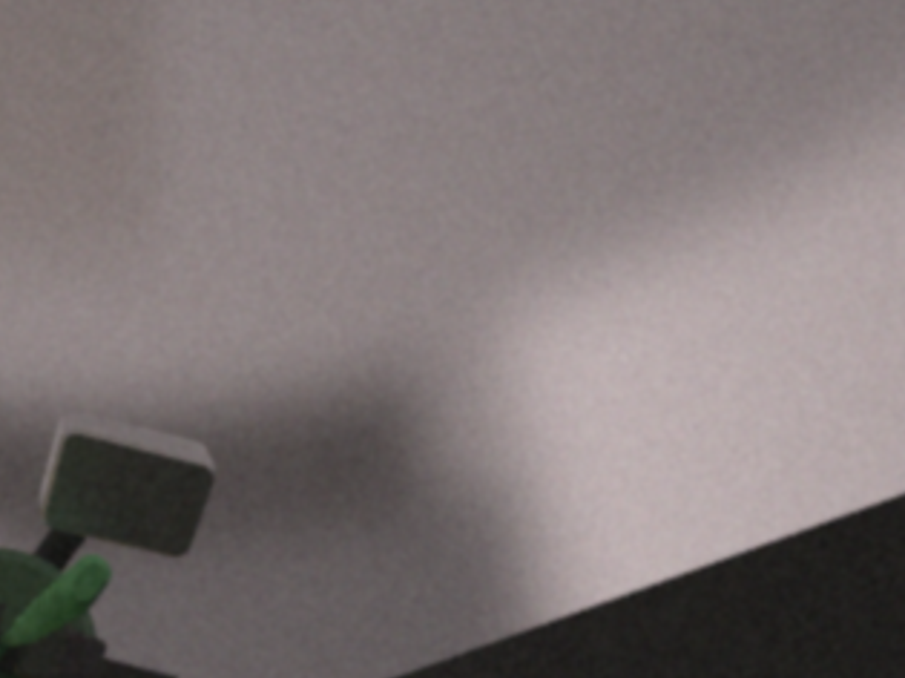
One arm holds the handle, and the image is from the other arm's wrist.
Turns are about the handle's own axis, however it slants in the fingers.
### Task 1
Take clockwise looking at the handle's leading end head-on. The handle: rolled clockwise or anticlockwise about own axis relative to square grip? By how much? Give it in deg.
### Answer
clockwise, 23.4°
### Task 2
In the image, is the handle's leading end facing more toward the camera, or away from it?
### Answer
toward
